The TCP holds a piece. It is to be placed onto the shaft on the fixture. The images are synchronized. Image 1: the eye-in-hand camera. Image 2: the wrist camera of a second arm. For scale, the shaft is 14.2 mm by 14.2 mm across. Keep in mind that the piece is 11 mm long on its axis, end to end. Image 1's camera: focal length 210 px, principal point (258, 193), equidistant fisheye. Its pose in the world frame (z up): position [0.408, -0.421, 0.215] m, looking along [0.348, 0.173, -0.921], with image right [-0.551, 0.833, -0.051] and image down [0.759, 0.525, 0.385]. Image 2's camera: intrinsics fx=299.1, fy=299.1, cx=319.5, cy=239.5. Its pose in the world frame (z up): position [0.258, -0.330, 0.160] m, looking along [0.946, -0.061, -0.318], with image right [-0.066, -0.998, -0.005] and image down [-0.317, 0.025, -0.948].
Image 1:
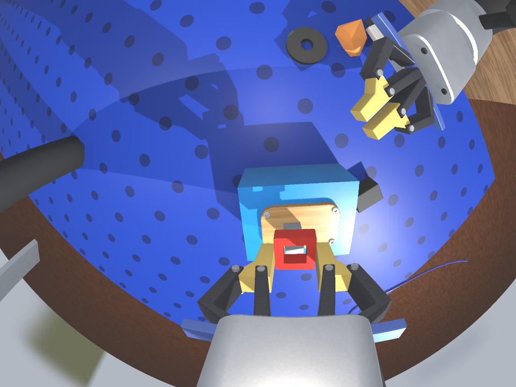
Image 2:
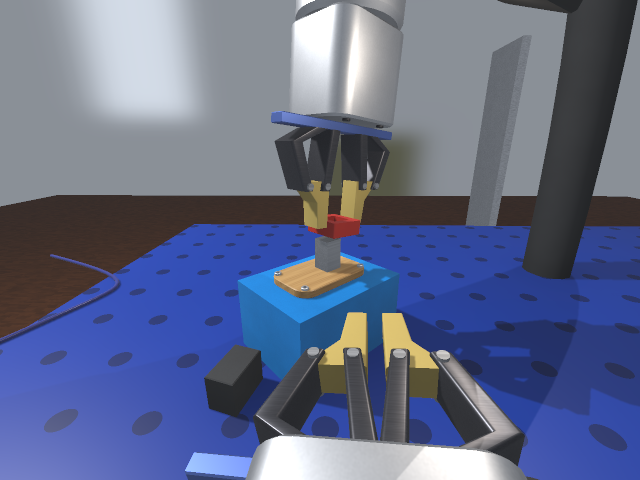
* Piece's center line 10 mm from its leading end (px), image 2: (334, 219)
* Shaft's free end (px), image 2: (327, 238)
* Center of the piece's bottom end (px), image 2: (333, 232)
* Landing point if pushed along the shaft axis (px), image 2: (333, 240)
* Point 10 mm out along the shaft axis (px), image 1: (295, 254)
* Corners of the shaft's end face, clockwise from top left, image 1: (285, 239), (304, 238), (303, 253), (285, 254)
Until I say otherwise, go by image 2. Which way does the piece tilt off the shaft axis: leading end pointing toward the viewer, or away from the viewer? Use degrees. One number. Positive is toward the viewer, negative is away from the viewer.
4
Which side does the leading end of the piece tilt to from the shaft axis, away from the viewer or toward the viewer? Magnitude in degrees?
Toward, 4°
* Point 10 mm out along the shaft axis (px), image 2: (327, 226)
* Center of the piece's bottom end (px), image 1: (295, 245)
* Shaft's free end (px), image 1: (294, 246)
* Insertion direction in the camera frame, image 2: [0.00, 0.95, 0.32]
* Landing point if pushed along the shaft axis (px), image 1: (294, 240)
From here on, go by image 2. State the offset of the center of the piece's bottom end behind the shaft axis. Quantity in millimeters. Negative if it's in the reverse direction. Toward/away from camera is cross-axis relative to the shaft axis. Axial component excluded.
-3.9
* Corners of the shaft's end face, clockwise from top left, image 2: (314, 238), (328, 234), (340, 238), (327, 242)
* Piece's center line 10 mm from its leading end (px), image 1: (295, 254)
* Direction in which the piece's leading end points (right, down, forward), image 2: [-0.06, 0.96, 0.26]
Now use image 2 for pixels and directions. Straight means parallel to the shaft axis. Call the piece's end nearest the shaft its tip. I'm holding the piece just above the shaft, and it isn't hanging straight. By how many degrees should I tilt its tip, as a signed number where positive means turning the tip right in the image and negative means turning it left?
4°
